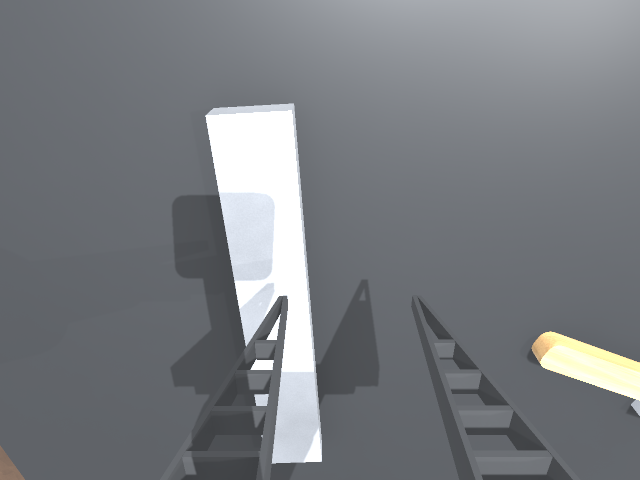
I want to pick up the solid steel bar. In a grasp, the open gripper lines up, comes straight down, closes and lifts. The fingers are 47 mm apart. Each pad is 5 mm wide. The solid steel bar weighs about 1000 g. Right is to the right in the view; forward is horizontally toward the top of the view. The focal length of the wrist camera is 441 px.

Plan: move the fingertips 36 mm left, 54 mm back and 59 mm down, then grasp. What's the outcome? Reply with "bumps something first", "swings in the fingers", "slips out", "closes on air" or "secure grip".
secure grip

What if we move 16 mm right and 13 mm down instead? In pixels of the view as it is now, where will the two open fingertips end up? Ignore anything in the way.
(330, 282) and (446, 281)

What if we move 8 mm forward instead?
(287, 283) and (413, 282)
